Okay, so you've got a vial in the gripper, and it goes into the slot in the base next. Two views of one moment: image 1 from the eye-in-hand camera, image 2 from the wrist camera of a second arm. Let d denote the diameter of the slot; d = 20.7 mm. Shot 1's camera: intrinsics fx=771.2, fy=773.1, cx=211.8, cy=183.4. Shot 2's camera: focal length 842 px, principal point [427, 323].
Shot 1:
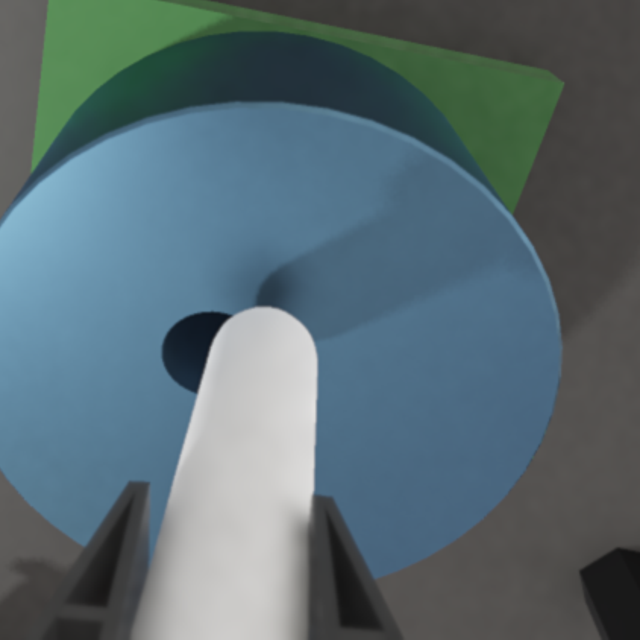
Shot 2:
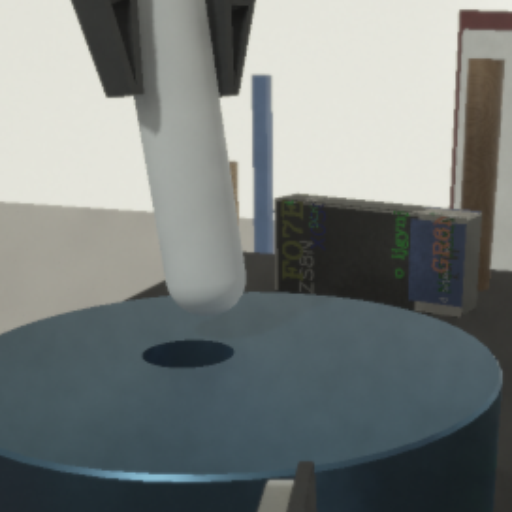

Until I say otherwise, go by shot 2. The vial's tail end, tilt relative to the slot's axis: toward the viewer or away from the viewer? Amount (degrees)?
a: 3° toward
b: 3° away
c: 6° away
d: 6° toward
b
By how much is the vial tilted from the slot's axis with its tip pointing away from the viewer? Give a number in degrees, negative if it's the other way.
-3
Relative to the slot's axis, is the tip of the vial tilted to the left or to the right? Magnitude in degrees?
7° right
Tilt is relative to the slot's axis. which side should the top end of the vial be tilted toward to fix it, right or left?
right
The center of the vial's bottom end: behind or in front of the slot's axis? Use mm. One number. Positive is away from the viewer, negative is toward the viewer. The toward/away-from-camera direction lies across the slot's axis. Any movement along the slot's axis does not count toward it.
12.7
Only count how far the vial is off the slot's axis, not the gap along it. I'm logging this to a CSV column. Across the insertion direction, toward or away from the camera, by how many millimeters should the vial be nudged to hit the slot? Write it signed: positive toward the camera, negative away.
12.7
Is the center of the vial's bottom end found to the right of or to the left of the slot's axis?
Right
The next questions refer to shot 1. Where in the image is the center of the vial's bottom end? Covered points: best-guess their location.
[267, 335]
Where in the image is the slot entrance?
[212, 355]
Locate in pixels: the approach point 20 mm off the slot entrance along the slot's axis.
[206, 424]
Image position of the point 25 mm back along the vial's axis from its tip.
[255, 414]
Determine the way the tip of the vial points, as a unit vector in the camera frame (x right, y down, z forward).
[0.15, -0.32, 0.94]
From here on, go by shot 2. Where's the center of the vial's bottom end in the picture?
[212, 314]
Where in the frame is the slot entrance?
[188, 353]
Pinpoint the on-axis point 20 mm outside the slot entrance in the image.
[185, 268]
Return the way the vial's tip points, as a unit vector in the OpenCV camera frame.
[0.09, 0.96, 0.27]
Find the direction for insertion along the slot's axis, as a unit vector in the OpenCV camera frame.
[-0.04, 0.96, 0.28]
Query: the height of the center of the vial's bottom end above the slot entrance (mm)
5.6
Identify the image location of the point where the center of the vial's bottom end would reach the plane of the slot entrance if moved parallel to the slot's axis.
[213, 336]
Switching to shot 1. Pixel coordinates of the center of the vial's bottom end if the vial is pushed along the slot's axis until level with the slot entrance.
[267, 318]
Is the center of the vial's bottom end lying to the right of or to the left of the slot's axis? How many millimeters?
10.4 mm right
